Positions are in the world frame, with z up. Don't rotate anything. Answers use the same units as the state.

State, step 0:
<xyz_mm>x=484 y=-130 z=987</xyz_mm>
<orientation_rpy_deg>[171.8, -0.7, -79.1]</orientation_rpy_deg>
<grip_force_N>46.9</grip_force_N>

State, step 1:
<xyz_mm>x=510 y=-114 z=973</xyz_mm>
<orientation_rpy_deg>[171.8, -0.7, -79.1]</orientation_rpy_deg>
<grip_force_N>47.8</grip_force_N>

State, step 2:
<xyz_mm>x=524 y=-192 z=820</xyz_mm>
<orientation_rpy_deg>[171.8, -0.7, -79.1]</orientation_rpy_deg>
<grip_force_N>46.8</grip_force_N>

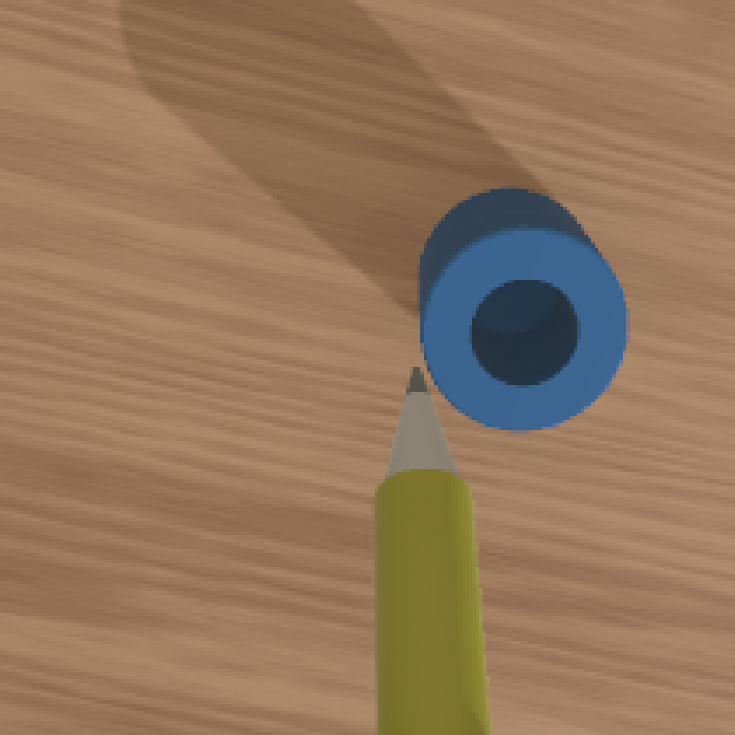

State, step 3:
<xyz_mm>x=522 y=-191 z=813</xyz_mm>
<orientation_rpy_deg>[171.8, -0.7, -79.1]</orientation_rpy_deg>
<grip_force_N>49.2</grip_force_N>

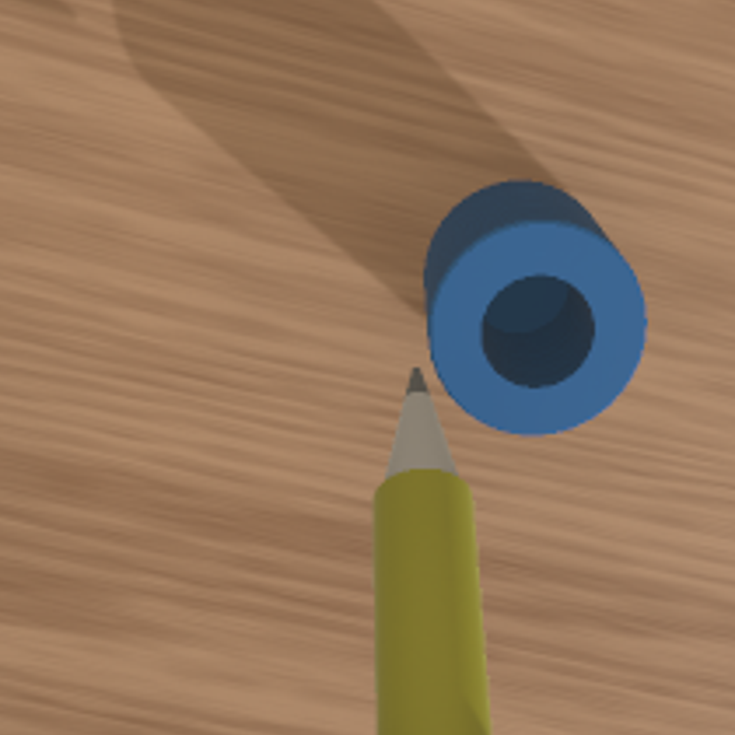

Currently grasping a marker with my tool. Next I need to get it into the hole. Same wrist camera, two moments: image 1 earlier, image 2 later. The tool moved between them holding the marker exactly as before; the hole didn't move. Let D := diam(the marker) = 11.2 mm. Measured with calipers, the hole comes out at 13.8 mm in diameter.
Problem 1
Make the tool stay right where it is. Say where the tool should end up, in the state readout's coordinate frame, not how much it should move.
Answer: x=522 y=-191 z=813
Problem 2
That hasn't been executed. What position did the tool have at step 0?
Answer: x=484 y=-130 z=987
